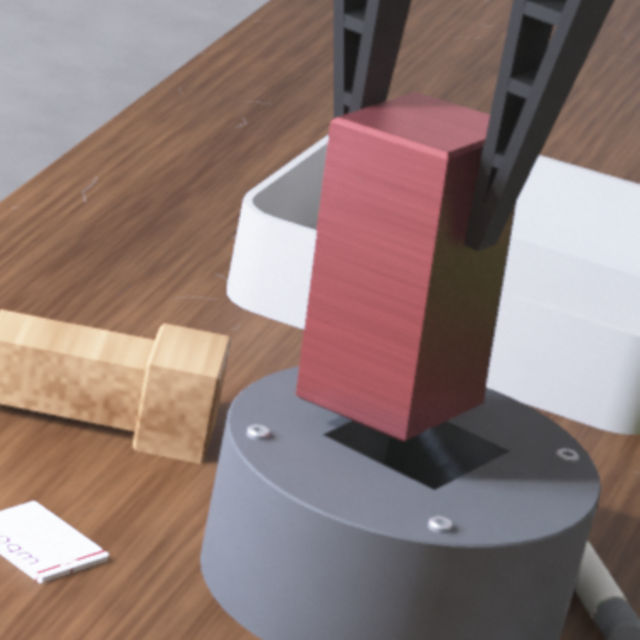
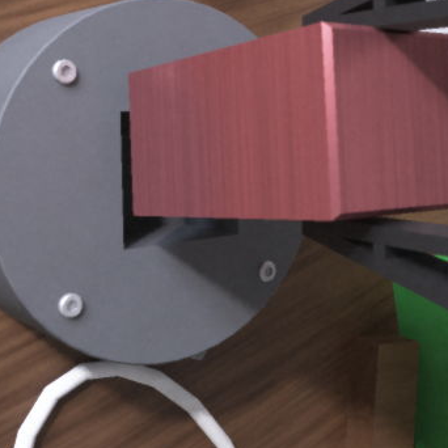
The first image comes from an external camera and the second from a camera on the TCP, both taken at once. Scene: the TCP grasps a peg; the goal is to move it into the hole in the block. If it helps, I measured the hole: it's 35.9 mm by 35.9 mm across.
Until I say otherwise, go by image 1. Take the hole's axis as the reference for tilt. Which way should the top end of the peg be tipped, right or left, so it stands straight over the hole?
It should be tipped right.

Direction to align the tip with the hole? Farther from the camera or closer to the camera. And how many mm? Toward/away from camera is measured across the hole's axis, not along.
Closer, 2 mm

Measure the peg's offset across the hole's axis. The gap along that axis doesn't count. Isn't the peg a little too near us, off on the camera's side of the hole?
No

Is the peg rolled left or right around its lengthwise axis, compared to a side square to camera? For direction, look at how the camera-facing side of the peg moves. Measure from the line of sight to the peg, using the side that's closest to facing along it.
Left

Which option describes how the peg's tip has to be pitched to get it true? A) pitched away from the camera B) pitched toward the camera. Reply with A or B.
A

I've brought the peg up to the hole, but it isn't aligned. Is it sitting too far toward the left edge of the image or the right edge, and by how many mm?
The left edge, 9 mm

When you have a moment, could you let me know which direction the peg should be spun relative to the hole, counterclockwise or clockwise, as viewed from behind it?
Counterclockwise

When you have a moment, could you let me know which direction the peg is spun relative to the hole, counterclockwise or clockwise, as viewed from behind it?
Clockwise

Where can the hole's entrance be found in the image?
(416, 442)

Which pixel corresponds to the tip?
(388, 403)

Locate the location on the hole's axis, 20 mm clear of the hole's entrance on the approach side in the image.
(432, 376)

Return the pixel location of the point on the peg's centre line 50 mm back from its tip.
(414, 227)

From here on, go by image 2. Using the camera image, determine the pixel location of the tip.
(190, 143)

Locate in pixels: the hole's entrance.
(182, 175)

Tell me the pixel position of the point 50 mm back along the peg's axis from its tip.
(308, 130)

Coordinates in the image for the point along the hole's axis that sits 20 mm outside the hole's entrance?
(222, 180)

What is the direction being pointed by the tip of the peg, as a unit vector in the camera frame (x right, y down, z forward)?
[-0.62, 0.08, 0.78]

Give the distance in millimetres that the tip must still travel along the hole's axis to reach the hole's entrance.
9 mm

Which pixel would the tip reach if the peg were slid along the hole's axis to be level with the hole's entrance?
(173, 142)

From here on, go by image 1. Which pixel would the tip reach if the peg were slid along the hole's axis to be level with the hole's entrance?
(382, 431)
